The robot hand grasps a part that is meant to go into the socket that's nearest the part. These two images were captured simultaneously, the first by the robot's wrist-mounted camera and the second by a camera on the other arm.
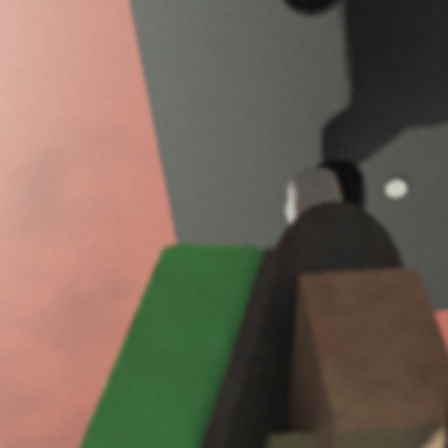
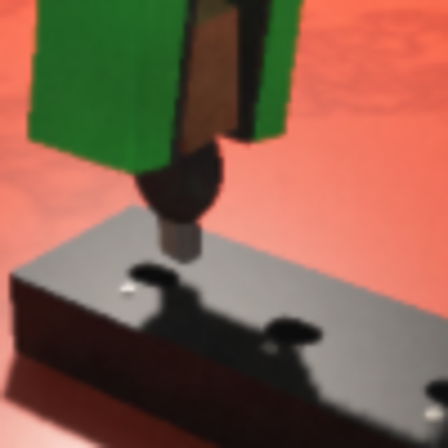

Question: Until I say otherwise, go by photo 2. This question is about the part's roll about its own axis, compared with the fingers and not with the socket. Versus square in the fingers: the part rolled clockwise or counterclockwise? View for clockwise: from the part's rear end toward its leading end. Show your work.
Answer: Across its leading end, its midline runs from (168, 257) to (191, 244)
Square in the fingers, that would run from (169, 258) to (189, 243)
So it's rolled about 9° clockwise
Final answer: clockwise
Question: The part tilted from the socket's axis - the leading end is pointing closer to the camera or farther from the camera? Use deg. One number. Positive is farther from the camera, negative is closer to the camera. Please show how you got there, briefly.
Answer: If it were straight, the part would be seen about 61° from end-on
It's seen about 52° from end-on
Its rear end leans 61 - 52 = 9° closer to the camera, so its leading end points farther from the camera
Final answer: +9
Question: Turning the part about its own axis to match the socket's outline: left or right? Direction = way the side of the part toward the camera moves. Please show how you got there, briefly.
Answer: Across its leading end, its midline runs from (168, 257) to (191, 244)
Matched to the socket, that would run from (170, 258) to (189, 243)
So it's rolled about 10° left
Final answer: right
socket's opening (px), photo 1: (336, 193)
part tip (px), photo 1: (311, 196)
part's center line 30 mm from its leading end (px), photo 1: (368, 408)
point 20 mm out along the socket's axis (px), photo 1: (342, 336)
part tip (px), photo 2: (180, 251)
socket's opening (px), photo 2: (153, 275)
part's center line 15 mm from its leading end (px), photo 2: (176, 165)
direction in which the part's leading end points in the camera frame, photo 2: [0.03, 0.79, 0.61]
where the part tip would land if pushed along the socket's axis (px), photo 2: (180, 276)
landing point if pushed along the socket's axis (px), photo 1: (311, 170)
